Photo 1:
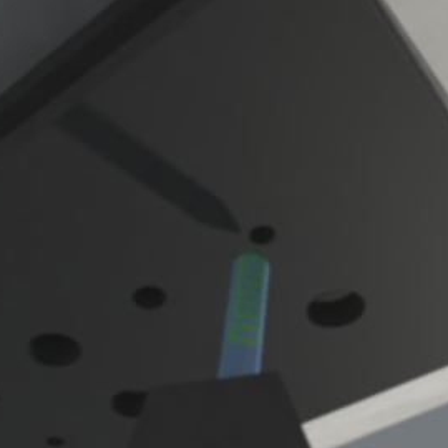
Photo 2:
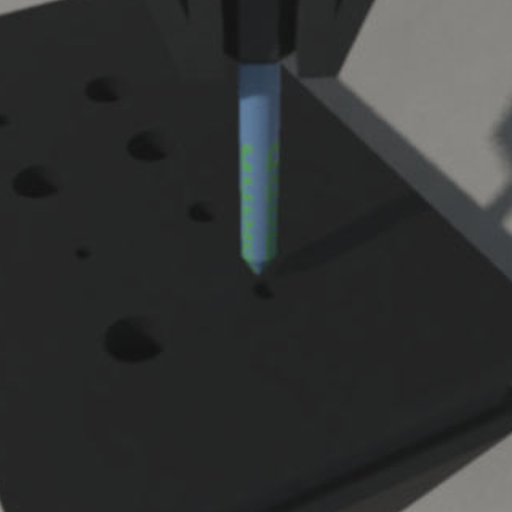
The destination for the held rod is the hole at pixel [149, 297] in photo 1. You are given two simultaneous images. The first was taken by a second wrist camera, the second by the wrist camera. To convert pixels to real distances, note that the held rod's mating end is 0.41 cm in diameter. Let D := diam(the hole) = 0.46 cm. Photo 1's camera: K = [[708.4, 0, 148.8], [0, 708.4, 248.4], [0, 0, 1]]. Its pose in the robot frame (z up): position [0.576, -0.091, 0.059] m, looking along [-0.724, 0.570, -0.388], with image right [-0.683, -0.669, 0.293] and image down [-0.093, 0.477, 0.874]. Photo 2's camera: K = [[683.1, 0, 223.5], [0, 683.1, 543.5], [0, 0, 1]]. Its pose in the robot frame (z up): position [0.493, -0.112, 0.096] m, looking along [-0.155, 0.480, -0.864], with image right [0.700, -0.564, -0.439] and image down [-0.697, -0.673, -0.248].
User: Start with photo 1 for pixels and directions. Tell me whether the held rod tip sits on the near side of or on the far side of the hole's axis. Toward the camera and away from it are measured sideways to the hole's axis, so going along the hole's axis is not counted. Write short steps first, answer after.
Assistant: Photo 1: tip at (253, 251), hole at (149, 297)
Photo 2: tip at (259, 272), hole at (204, 211)
Let g be the gap along the axis, d the offset away from photo 1's camera, and s the offset to the right in photo 1
s ≈ 13.3 mm
In photo 1 it looks -5.6 mm out along the axis: 0.75 g + 0.66 d - 0.06 s = -5.6
In photo 2 it looks 6.3 mm across the axis (right is positive): -0.98 d - 0.19 s = 6.3
Solving: g = 1.5 mm, d = -9.0 mm
Answer: near side
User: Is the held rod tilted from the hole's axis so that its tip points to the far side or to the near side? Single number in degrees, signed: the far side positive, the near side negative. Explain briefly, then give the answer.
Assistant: Tip at (253, 251)
10 mm back along its center line: (245, 316)
If it were straight, that would be at (262, 314)
The difference has a component of 1.9 px to the far side
At about 5.87 px/mm, that's 1.9 / 5.87 = 0.3 mm
Its tail end leans asin(0.3 / 10) = 2° that way, so its tip points to the near side
Answer: -2
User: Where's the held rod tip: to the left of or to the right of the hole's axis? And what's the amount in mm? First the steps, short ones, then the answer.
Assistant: Tip at (253, 251), hole at (149, 297)
Gap along the axis ≈ 1.6 mm
Pushed straight in, it lands at (251, 242)
Its miss has a component of 105.5 px right
Scale that way ≈ 7.92 px/mm
Offset = 105.5 / 7.92 = 13.3 mm
Answer: 13.3 mm right
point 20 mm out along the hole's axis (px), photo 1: (148, 432)
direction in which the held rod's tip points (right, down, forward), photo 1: [0.18, -0.72, 0.67]
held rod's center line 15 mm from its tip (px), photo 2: (259, 139)
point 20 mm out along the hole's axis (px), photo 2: (194, 47)
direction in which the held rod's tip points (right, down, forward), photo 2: [0.04, 0.64, 0.77]
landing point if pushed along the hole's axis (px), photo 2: (258, 282)
